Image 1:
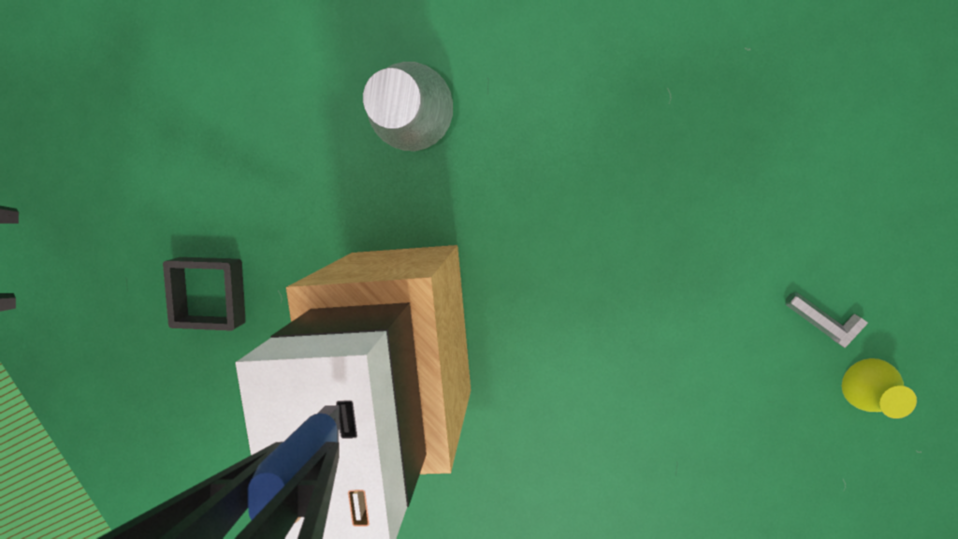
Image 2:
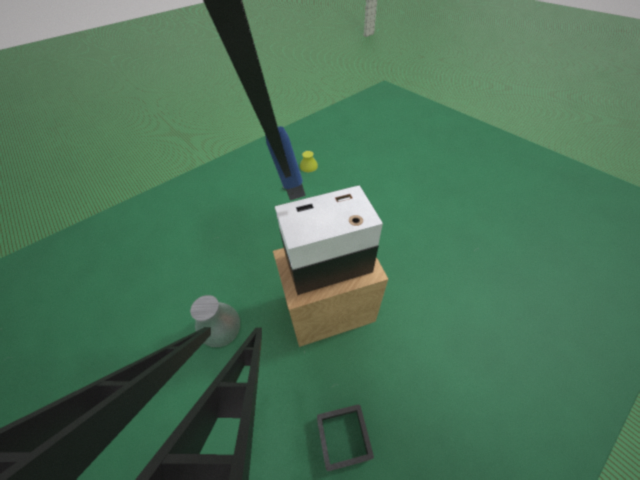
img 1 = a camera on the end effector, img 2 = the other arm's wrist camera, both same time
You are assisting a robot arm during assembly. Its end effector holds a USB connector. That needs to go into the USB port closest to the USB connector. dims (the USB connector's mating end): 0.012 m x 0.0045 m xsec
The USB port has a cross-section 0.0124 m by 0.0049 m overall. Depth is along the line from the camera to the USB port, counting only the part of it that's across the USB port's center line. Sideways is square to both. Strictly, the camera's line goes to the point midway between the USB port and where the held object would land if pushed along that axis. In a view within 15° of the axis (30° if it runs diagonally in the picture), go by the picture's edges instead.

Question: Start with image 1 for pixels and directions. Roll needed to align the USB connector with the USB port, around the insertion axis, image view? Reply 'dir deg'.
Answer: ccw 5
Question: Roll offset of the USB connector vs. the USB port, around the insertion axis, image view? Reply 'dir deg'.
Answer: cw 5
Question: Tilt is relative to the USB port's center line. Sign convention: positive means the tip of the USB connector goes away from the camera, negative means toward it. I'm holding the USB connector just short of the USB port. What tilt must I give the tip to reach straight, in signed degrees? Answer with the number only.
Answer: -10
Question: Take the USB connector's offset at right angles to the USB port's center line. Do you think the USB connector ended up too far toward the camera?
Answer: Yes
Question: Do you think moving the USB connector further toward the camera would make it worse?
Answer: Yes
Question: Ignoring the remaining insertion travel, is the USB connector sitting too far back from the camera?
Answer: No.
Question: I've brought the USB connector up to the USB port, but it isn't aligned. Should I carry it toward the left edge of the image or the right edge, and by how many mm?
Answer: The right edge, 2.8 mm
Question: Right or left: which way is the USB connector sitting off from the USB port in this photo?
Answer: left
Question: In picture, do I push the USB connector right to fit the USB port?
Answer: Yes
